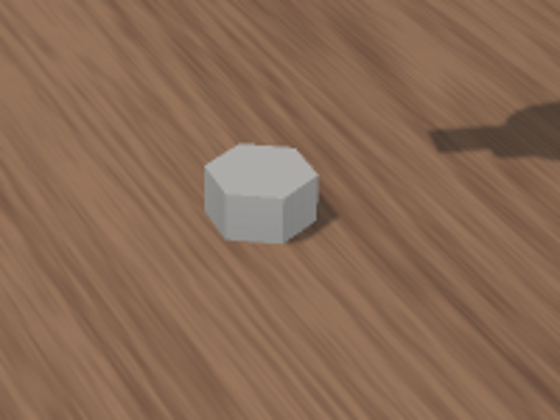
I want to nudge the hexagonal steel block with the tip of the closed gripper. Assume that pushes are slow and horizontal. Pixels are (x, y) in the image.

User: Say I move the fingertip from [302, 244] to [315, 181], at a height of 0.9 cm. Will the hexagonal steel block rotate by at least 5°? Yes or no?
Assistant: Yes
